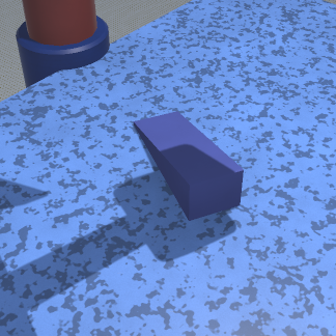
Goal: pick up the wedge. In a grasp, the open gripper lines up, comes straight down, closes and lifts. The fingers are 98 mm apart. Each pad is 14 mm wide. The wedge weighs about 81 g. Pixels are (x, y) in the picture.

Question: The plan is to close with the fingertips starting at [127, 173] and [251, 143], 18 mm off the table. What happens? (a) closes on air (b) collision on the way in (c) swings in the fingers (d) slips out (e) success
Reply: e
